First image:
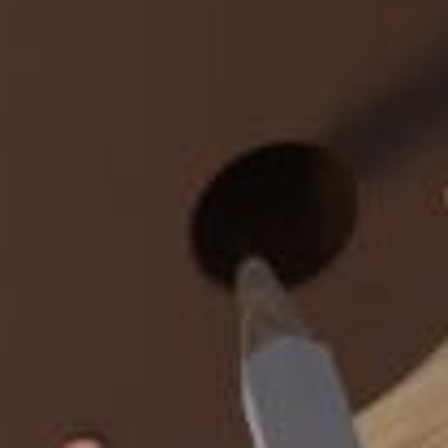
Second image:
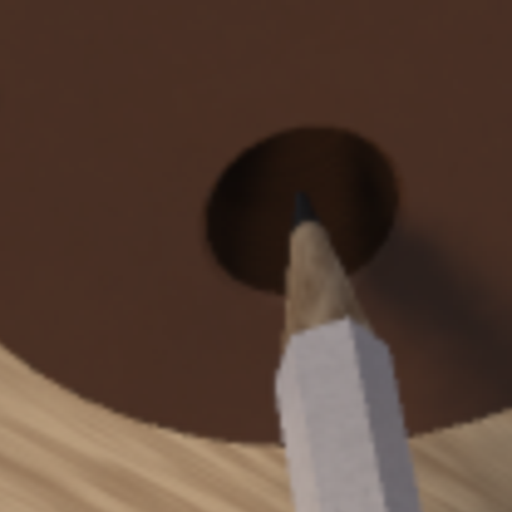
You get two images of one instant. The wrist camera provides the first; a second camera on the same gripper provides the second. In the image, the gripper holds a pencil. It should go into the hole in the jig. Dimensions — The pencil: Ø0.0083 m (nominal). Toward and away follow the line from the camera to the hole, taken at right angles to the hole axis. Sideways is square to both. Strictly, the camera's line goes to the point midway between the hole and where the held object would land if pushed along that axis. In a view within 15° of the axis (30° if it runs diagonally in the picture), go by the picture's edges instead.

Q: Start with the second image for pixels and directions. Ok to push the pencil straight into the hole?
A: No. Move the pencil 3.3 mm away from the camera. Then guide it straight in.
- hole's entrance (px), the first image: (276, 224)
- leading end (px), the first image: (243, 238)
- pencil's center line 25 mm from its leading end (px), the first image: (297, 413)
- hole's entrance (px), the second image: (302, 218)
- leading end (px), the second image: (300, 196)
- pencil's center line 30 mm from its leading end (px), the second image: (348, 459)
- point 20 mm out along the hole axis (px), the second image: (331, 385)
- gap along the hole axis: 1.9 mm
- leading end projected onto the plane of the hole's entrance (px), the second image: (298, 182)
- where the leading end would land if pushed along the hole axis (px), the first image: (239, 226)
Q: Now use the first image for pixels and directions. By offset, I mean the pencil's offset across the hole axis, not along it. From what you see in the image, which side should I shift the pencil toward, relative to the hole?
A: The right
